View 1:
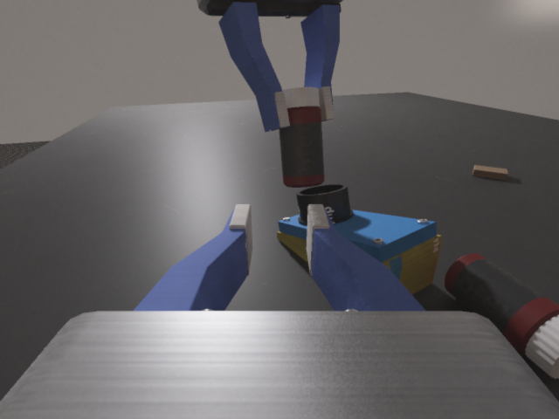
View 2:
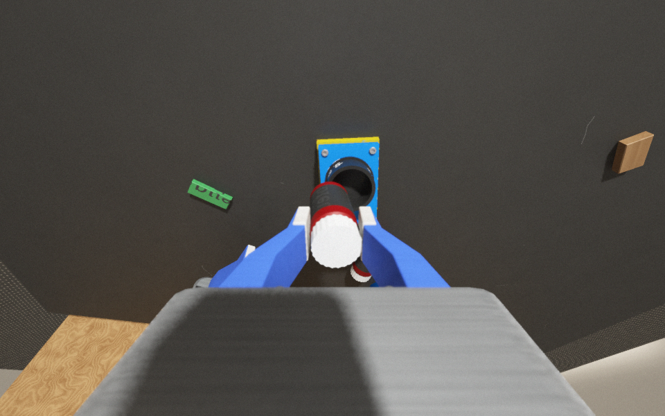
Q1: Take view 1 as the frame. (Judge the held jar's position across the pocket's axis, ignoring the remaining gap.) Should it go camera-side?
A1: No.
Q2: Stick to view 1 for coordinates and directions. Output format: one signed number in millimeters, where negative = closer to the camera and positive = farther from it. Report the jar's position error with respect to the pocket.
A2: -14.0
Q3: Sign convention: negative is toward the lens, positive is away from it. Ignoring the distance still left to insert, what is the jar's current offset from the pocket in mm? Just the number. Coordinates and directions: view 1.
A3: -14.0
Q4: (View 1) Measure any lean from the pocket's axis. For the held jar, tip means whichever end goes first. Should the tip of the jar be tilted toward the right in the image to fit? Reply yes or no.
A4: yes
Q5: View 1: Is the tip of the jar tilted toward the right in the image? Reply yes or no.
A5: no
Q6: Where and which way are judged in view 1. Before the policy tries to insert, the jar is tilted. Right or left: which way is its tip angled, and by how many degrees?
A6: Left, 5 degrees
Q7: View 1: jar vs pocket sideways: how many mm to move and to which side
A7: 12.5 mm, right
